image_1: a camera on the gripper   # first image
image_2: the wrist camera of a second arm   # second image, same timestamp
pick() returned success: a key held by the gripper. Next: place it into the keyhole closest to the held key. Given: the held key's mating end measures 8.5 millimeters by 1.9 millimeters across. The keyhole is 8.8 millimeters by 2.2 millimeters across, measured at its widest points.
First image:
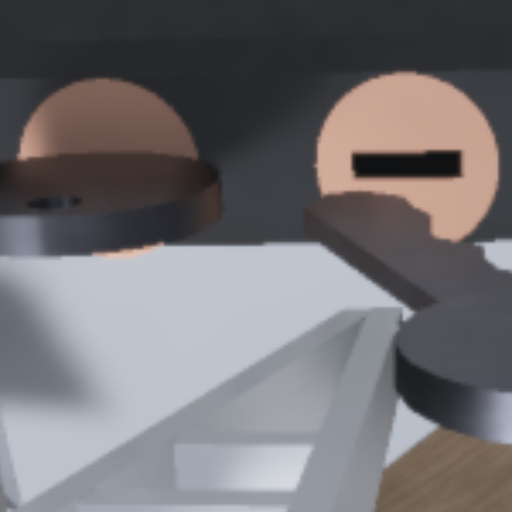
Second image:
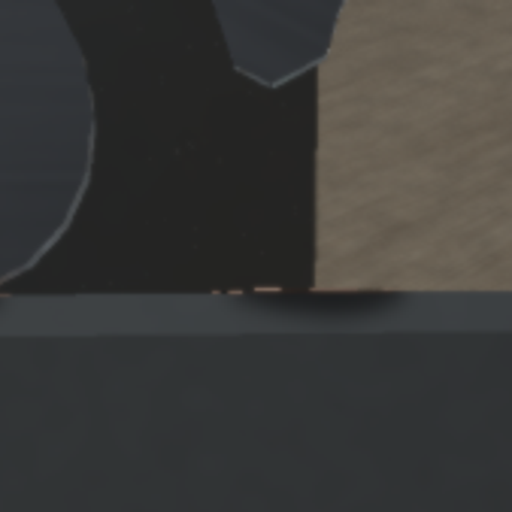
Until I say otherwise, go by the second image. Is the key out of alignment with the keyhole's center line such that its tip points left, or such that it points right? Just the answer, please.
Left
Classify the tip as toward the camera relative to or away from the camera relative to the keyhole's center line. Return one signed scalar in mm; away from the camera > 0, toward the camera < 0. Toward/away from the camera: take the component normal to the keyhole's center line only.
-0.1
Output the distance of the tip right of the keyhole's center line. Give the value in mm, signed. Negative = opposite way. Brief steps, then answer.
Tip at (253, 76), keyhole at (312, 296)
Gap along the axis ≈ 13.1 mm
Pushed straight in, it lands at (257, 297)
Its miss has a component of 54.5 px left
Scale that way ≈ 16.18 px/mm
Offset = 54.5 / 16.18 = 3.4 mm
Answer: -3.4
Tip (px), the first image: (345, 204)
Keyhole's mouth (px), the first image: (407, 165)
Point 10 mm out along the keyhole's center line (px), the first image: (394, 194)
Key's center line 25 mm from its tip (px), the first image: (479, 293)
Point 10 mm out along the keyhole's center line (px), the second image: (309, 129)
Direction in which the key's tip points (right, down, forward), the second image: [-0.44, 0.88, 0.15]
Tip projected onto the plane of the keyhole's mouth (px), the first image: (365, 165)
